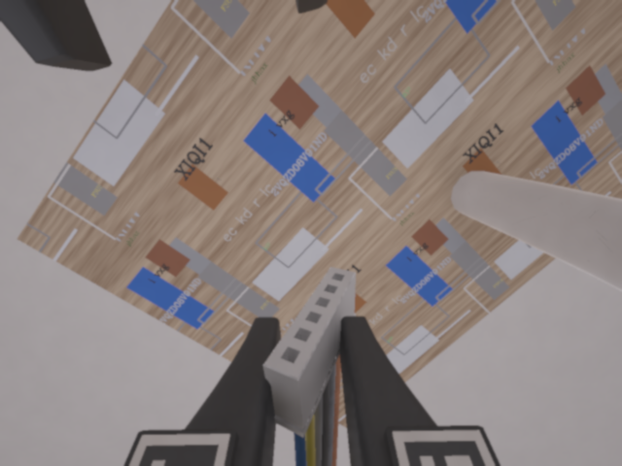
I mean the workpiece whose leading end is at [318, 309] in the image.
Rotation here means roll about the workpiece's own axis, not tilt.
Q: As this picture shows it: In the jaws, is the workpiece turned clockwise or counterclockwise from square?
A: clockwise
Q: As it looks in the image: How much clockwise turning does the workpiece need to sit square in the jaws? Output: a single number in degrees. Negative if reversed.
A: -26
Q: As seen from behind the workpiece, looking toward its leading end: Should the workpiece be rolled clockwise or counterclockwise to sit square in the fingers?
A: clockwise
